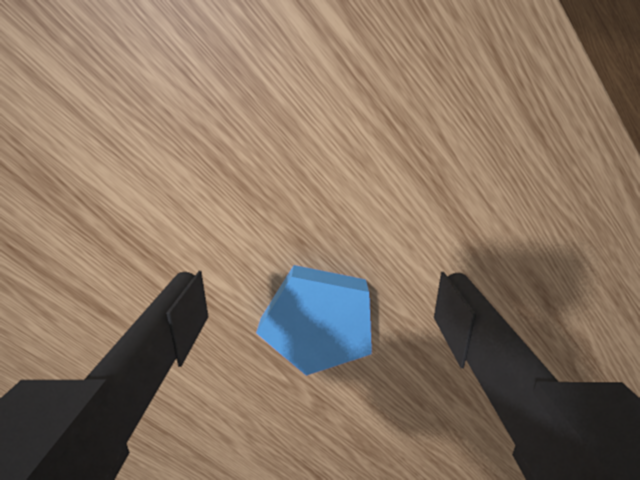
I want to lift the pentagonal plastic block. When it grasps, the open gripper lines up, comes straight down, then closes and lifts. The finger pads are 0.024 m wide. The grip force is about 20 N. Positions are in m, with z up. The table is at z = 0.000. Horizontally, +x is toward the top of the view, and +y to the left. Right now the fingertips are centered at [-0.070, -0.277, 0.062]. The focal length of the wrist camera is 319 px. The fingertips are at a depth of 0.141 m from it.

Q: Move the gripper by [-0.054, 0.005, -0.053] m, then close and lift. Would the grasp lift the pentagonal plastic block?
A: Yes.

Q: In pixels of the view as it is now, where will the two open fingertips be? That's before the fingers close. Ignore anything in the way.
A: [235, 321] and [390, 322]

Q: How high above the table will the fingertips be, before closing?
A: 0.009 m

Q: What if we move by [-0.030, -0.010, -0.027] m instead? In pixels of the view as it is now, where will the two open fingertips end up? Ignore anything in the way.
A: [247, 314] and [431, 315]

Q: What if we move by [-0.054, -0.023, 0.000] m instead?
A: [264, 386] and [466, 387]
